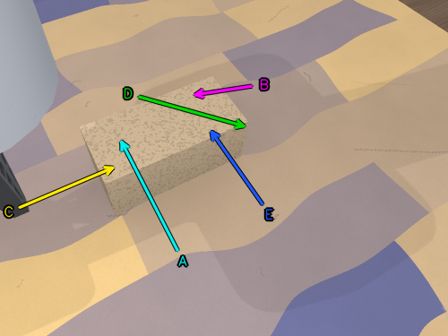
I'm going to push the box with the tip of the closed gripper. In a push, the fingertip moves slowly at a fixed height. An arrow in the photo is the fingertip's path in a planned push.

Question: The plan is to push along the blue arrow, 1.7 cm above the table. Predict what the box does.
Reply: It slides, and turns counterclockwise by about 20° (seen from above).
